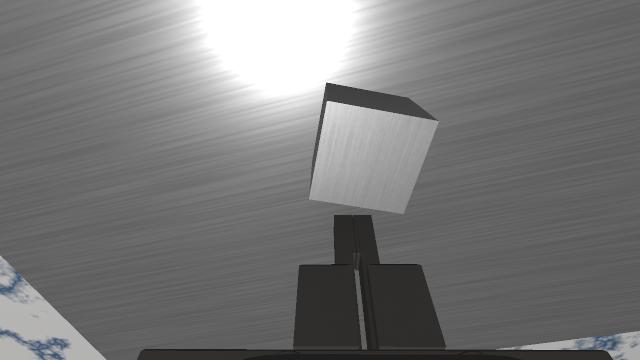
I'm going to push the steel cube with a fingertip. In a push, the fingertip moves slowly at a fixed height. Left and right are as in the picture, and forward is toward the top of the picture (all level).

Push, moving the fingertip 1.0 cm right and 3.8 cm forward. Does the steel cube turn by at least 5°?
Yes
